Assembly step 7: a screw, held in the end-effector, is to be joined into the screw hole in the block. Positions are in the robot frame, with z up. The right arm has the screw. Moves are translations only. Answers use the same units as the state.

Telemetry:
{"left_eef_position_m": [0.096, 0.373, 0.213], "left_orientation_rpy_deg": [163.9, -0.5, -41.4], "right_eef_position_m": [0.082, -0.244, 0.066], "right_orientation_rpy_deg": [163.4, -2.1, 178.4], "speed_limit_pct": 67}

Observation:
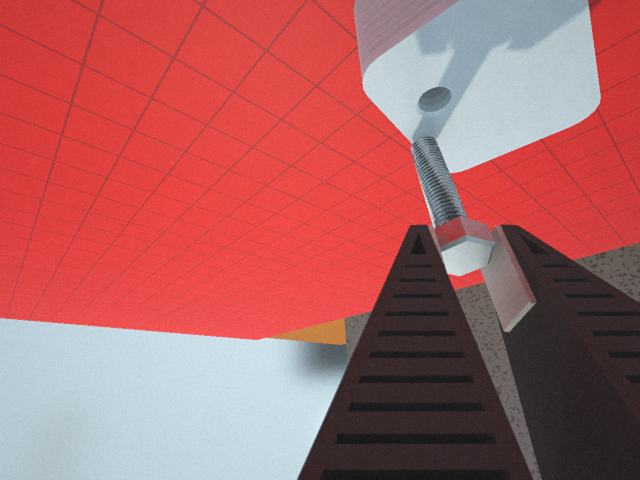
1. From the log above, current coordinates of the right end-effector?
[0.082, -0.244, 0.066]
